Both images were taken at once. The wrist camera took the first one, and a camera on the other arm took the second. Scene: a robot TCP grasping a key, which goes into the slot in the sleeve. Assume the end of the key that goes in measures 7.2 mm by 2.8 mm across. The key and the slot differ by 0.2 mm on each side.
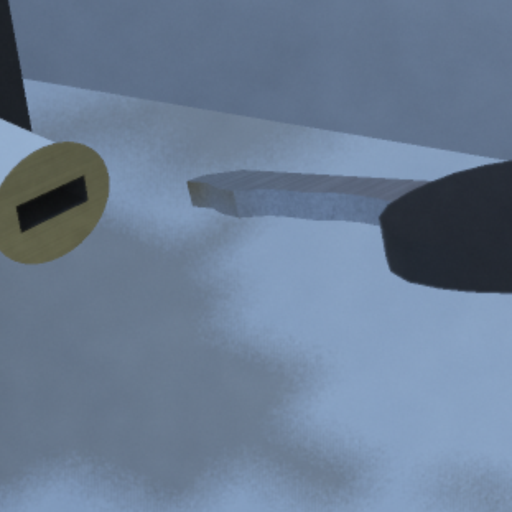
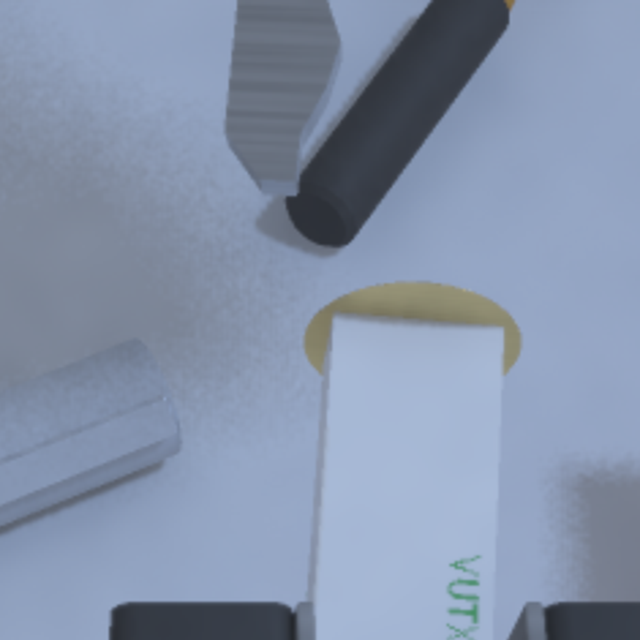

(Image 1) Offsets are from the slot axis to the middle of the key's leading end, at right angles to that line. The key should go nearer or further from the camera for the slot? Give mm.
Nearer, 6 mm.
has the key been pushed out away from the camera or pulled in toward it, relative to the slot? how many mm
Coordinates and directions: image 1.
pushed out away from the camera, 6 mm
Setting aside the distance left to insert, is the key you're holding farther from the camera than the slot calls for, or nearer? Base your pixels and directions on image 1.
Farther
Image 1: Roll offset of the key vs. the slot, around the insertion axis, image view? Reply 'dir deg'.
cw 7
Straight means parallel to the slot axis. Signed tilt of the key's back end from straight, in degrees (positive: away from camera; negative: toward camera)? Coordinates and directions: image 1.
-14°
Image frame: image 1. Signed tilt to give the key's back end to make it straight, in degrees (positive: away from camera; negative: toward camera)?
+14°
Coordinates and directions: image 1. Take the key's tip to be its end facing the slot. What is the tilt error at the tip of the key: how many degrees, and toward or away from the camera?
14° away from the camera
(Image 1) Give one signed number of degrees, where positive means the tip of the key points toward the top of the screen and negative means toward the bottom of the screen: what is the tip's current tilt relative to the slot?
-13
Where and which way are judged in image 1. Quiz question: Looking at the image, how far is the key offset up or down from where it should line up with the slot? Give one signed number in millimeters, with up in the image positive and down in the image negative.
+7 mm
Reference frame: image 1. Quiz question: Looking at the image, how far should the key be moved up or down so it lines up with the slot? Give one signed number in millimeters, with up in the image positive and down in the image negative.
-7 mm
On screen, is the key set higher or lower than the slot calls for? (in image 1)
higher
